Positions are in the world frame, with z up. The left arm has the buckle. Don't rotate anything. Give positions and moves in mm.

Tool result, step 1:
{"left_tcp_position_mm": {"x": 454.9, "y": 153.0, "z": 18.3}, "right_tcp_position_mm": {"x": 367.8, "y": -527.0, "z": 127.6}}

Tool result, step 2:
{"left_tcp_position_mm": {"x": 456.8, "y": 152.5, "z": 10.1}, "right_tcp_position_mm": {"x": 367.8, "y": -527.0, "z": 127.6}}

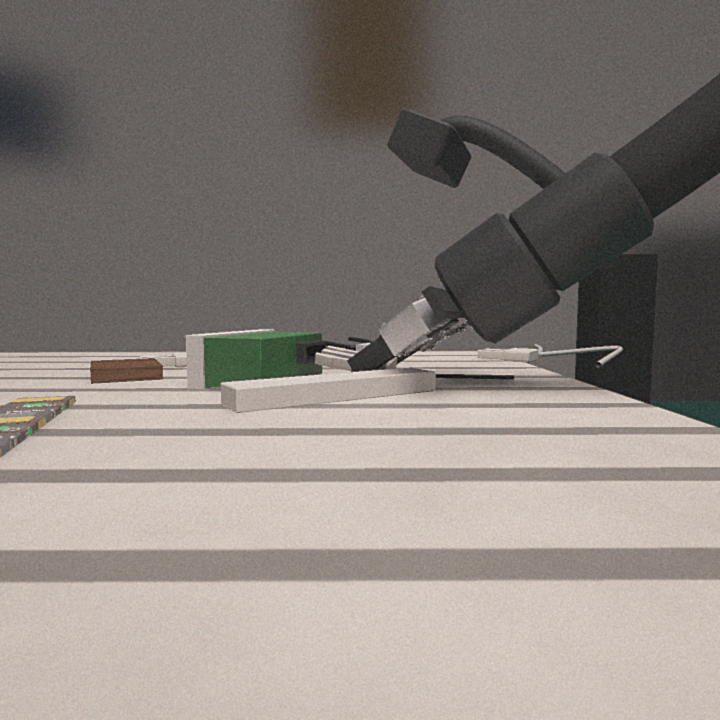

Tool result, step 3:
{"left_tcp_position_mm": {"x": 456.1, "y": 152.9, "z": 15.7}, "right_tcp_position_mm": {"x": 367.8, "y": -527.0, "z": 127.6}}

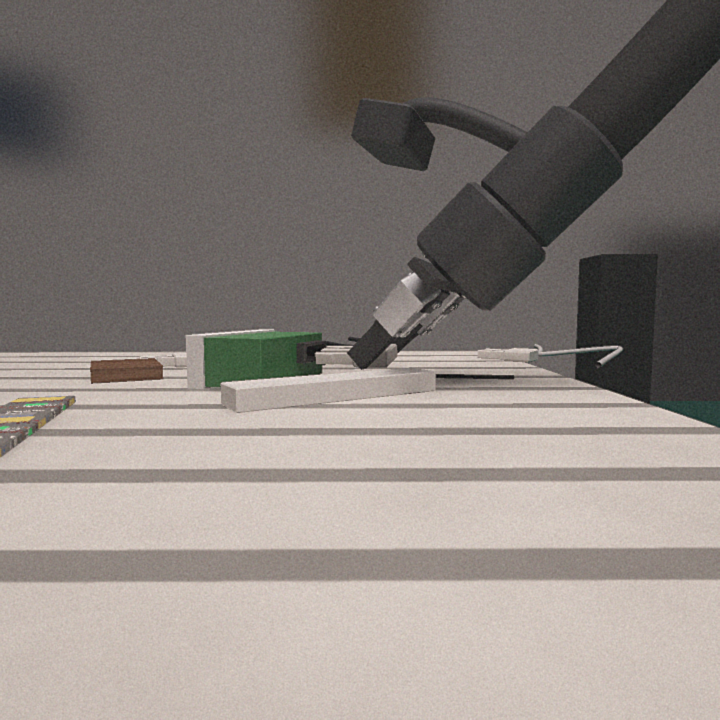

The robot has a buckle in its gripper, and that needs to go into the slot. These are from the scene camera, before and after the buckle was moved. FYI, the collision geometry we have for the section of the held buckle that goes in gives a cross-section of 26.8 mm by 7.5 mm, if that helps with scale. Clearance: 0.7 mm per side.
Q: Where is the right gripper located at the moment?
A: {"x": 367.8, "y": -527.0, "z": 127.6}
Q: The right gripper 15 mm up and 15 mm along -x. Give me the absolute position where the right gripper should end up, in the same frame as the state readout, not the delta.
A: {"x": 352.8, "y": -527.0, "z": 142.6}
